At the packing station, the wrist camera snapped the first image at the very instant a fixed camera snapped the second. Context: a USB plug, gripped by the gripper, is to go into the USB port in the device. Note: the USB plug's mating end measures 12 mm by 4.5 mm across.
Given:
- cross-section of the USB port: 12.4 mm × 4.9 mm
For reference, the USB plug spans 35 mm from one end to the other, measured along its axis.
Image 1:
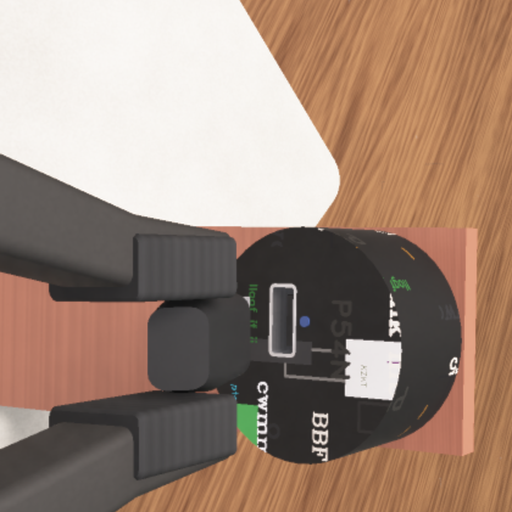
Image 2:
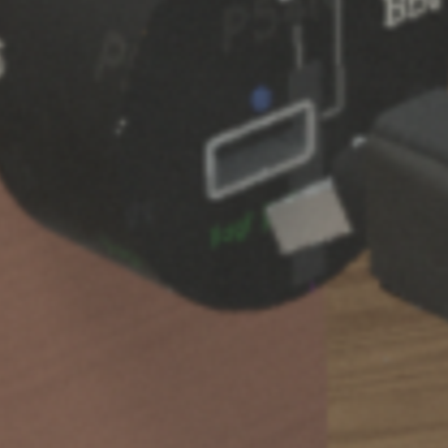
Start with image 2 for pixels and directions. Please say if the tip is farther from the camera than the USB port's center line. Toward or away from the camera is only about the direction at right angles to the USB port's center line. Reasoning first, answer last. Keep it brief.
Image 2: tip at (319, 209), USB port at (260, 149)
Image 1: tip at (237, 329), USB port at (282, 320)
Let g be the gap along the axis, d the offset away from image 2's camera, and s the offset downward in image 2
s ≈ 2.9 mm
In image 2 it looks 7.3 mm out along the axis: 0.74 g + 0.67 d = 7.3
In image 1 it looks 1.0 mm across the axis (down is positive): 0.74 d - 0.67 s = 1.0
Solving: g = 6.3 mm, d = 4.0 mm
Answer: yes

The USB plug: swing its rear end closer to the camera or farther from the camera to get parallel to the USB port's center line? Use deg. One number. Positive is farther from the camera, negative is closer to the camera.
+20

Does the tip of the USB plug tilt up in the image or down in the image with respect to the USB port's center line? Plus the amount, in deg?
down, 24°

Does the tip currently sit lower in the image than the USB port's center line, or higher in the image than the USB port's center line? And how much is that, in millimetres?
lower, 2.9 mm

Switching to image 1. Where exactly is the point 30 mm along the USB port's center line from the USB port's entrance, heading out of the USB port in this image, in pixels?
(145, 332)

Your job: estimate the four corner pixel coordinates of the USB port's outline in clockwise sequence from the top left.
(272, 286), (293, 287), (292, 354), (271, 352)

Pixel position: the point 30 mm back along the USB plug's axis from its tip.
(188, 345)

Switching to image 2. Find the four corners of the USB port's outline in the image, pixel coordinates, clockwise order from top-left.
(211, 146), (308, 106), (309, 152), (213, 193)

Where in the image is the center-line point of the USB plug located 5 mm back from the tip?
(349, 199)

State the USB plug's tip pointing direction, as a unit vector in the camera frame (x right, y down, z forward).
[-0.60, 0.11, 0.79]

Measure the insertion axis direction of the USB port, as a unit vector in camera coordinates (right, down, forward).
[-0.71, -0.38, 0.60]

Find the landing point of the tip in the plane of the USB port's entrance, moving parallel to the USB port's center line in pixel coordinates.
(273, 188)

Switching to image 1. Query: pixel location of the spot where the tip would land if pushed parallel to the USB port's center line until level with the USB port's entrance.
(262, 327)
